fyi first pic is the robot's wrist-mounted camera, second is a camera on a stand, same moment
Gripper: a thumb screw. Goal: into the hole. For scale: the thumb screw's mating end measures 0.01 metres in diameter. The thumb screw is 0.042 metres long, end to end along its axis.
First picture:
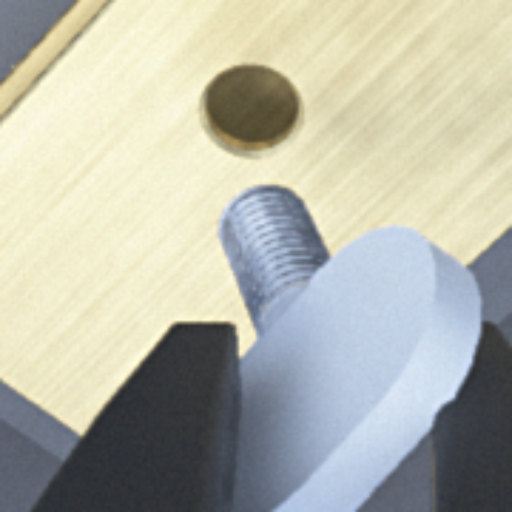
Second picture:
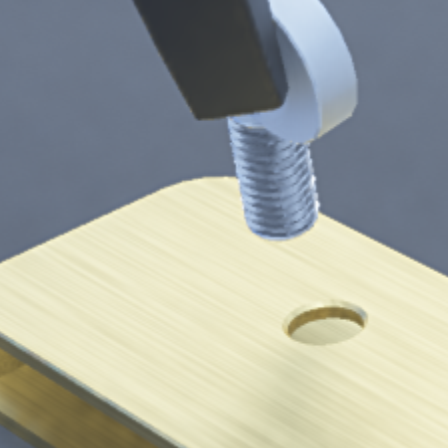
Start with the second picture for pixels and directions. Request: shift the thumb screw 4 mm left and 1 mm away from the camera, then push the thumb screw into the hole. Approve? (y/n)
No. That move goes the wrong way. Swing the thumb screw's tail end 15° away from the camera, pivoting on its tip. Shift the thumb screw 4 mm right and 1 mm away from the camera. Then push it straight in.

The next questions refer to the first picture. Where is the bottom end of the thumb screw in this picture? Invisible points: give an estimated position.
[263, 223]

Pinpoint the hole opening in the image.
[251, 112]

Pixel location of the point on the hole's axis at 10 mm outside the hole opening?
[245, 156]

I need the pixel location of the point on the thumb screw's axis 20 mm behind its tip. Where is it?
[306, 324]

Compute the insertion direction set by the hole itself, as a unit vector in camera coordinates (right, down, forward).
[0.00, -0.54, 0.84]

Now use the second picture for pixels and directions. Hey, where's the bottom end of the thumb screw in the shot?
[282, 217]

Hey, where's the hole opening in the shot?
[325, 322]

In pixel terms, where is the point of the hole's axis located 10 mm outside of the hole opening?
[318, 258]

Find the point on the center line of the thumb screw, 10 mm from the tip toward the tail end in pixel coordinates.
[273, 161]

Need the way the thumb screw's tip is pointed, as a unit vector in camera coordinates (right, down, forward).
[0.03, 0.68, 0.73]

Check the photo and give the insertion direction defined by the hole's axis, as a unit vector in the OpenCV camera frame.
[0.04, 0.85, 0.53]

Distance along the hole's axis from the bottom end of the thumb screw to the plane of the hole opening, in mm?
18 mm

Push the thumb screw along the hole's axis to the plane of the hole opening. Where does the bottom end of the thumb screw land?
[296, 331]

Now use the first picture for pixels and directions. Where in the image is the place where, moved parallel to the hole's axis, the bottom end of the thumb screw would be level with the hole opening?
[272, 142]

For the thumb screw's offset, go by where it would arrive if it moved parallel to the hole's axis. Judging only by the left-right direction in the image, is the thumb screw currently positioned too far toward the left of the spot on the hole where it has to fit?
No

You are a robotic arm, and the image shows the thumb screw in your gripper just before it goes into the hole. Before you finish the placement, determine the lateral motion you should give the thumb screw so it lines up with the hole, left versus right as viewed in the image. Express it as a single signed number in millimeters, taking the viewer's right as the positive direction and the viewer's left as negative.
-3 mm
